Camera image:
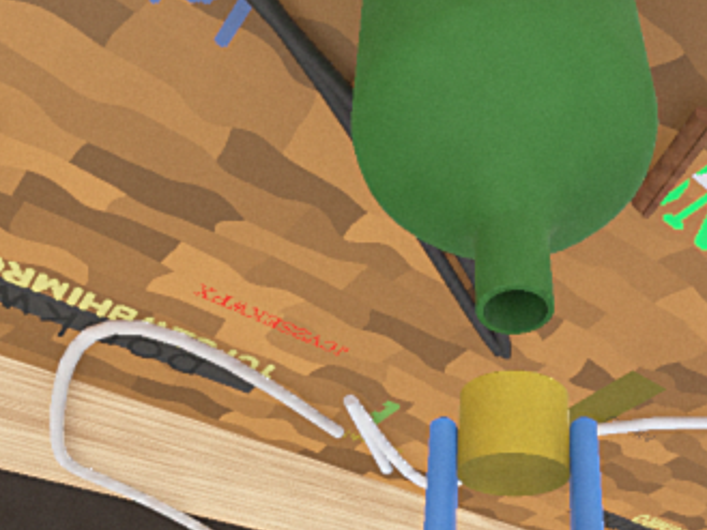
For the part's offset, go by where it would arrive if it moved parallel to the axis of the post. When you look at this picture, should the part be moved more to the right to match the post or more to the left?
right

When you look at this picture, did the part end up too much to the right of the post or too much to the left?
left

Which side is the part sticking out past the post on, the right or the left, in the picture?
left

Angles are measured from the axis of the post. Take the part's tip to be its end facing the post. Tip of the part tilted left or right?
Right

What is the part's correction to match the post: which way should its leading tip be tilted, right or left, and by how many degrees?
Left, 3 degrees

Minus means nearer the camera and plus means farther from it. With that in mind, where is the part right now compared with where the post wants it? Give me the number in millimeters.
+4.9 mm

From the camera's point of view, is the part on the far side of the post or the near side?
The far side

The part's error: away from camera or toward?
Away from the camera.

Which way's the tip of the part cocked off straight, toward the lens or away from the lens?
Toward

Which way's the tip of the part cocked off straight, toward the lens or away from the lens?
Toward
